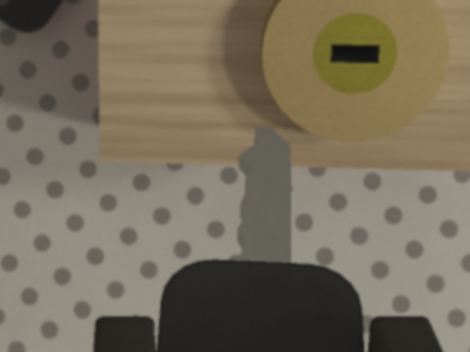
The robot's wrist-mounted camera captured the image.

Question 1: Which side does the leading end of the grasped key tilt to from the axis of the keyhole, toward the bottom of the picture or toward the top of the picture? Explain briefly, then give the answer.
Leading end at [263, 133]
30 mm back along its center line: [259, 333]
If it were straight, that would be at [272, 216]
The difference has a component of 134.3 px toward the bottom of the picture
At about 8.54 px/mm, that's 134.3 / 8.54 = 15.7 mm
Its rear end leans asin(15.7 / 30) = 32° that way, so its leading end points toward the top of the picture
Answer: Up
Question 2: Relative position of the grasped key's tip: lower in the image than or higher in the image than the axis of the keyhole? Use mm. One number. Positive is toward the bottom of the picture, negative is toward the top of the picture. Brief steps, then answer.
Leading end at [263, 133], keyhole at [355, 53]
Gap along the axis ≈ 32.7 mm
Pushed straight in, it lands at [256, 74]
Its miss has a component of 22.1 px toward the bottom of the picture
Scale that way ≈ 6.26 px/mm
Offset = 22.1 / 6.26 = 3.5 mm
Answer: +3.5
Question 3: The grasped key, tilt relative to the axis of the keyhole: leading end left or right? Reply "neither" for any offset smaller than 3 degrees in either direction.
neither
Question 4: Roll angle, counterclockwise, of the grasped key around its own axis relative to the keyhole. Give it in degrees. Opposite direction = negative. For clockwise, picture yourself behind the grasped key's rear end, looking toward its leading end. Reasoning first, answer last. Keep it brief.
Across its leading end, its midline runs from [255, 133] to [271, 134]
Matched to the keyhole, that would run from [255, 133] to [271, 134]
So it's rolled about 0°
Answer: 0
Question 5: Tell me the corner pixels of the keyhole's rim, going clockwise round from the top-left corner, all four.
[331, 43], [380, 44], [378, 63], [330, 62]
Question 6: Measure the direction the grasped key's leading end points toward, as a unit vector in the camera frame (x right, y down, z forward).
[0.09, -0.74, 0.66]
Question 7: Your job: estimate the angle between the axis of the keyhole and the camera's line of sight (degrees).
14 degrees
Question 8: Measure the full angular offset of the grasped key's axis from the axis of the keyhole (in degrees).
32 degrees
